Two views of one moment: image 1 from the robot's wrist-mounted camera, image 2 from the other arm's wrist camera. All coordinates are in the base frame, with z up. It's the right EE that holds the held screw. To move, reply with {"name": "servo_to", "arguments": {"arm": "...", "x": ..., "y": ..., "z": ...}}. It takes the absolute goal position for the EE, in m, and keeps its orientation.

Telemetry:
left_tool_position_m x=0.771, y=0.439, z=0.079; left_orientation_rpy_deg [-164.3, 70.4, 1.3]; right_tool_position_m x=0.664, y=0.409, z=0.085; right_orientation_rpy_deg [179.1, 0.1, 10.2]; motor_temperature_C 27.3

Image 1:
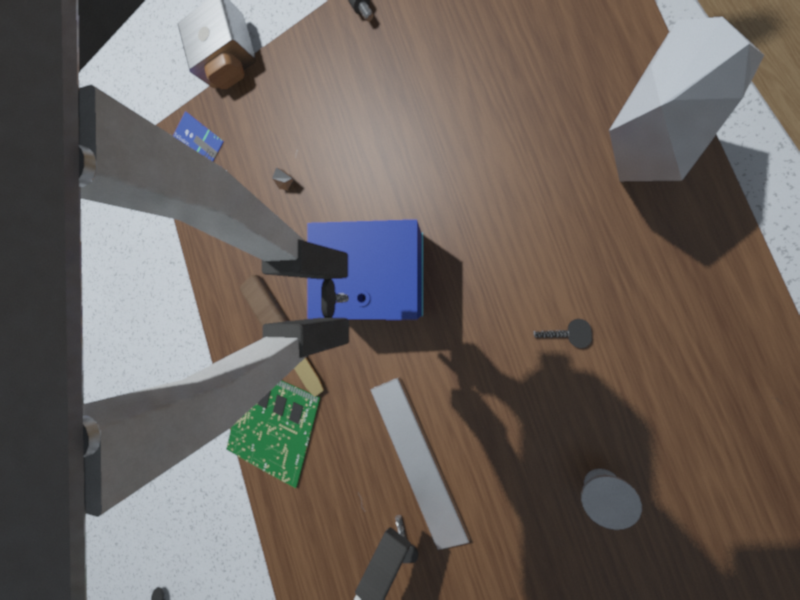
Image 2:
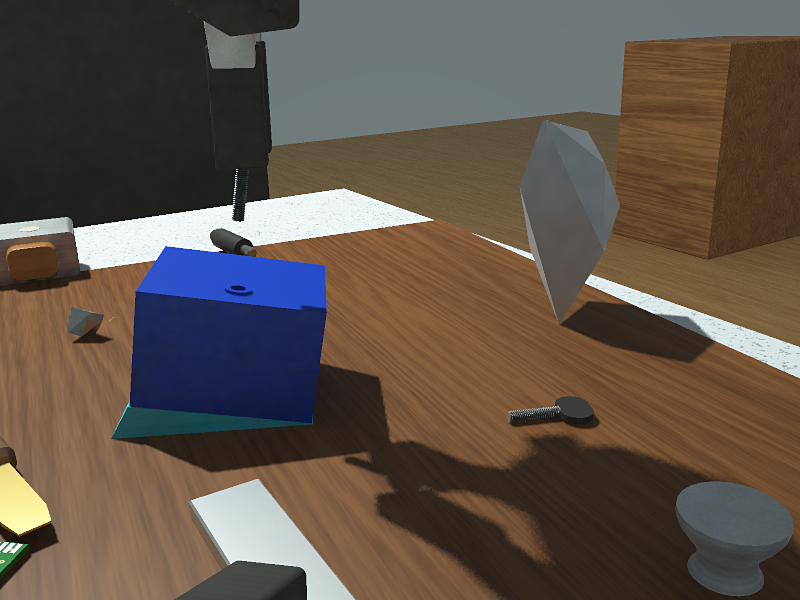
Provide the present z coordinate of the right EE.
0.085 m
